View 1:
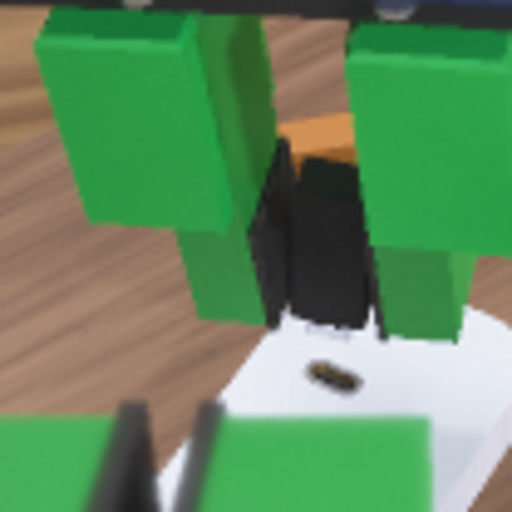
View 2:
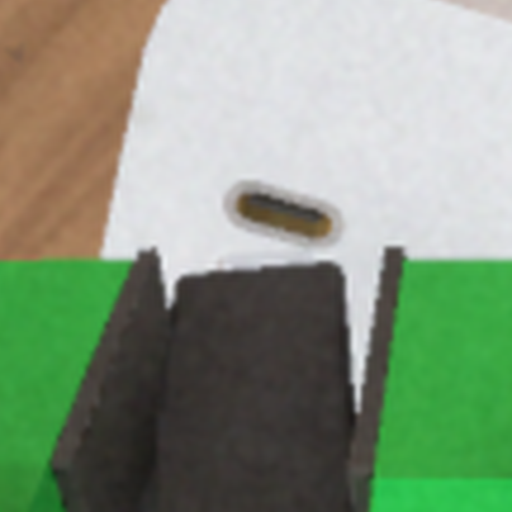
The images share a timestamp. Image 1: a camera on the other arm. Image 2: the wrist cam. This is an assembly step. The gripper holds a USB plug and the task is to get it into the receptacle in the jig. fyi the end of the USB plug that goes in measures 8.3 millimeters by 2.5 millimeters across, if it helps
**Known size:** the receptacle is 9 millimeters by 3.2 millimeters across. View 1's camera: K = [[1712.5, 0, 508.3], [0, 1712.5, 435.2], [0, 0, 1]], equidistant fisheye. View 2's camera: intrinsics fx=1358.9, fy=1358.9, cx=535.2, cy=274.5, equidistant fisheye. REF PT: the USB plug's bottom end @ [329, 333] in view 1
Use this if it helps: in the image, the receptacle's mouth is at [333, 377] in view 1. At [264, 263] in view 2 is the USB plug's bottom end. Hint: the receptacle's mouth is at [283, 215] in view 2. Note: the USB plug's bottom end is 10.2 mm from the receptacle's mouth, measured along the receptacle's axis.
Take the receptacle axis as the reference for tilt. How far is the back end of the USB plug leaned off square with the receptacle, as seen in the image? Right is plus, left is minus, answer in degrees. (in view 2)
7°
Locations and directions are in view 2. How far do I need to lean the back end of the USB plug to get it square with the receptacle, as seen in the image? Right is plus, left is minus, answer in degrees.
-7°
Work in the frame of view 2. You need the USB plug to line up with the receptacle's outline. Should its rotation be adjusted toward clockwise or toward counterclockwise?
It should be adjusted toward clockwise.
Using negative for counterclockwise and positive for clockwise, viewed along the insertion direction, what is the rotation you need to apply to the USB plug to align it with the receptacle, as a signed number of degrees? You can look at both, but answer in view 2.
+20°
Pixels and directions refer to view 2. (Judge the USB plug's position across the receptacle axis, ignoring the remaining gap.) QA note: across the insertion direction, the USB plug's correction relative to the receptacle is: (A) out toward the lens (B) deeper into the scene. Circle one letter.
B
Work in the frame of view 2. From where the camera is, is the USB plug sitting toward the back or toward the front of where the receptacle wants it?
front
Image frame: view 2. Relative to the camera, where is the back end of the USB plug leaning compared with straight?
Toward the camera
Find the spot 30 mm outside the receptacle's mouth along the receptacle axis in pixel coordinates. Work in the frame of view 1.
[313, 264]
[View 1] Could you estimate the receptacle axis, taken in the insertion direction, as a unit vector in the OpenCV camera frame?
[0.02, 0.56, 0.83]
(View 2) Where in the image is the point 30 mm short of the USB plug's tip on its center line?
[260, 503]
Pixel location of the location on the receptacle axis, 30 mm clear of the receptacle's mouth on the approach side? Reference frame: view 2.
[227, 437]
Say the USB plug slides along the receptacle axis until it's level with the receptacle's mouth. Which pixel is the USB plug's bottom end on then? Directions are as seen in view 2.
[282, 198]
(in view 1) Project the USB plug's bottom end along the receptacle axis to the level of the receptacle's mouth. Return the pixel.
[335, 369]
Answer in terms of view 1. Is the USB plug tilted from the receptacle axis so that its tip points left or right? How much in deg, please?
left, 9 degrees
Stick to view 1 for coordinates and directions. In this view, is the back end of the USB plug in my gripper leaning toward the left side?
No
